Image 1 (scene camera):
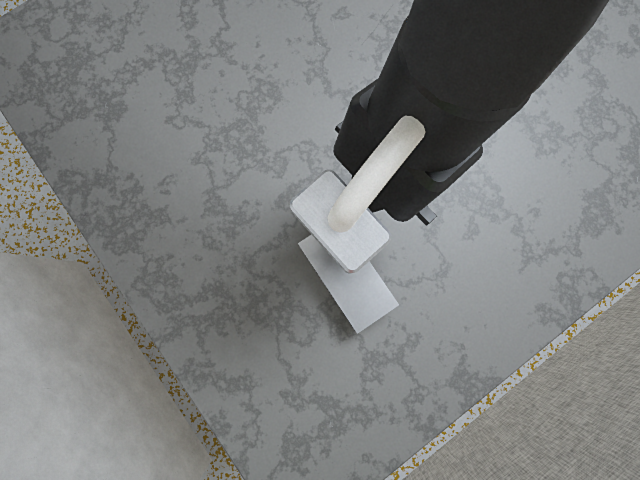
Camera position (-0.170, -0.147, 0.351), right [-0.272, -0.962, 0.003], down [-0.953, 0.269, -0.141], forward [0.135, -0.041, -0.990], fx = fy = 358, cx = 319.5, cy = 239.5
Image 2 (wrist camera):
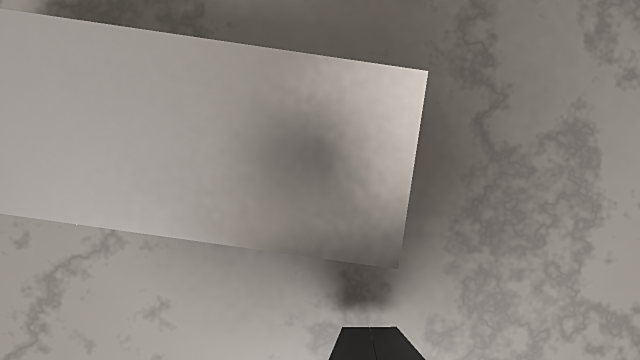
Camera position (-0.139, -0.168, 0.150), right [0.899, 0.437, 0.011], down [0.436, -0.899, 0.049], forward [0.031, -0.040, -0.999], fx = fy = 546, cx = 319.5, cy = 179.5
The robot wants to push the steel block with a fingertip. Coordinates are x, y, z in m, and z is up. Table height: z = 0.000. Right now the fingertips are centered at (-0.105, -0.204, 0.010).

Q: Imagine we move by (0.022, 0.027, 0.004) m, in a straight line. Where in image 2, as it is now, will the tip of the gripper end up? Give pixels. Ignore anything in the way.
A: (495, 283)

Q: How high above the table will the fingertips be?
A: 0.014 m

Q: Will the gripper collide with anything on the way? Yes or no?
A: No

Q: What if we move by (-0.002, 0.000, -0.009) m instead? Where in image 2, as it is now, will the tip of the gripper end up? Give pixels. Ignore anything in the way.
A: (359, 321)
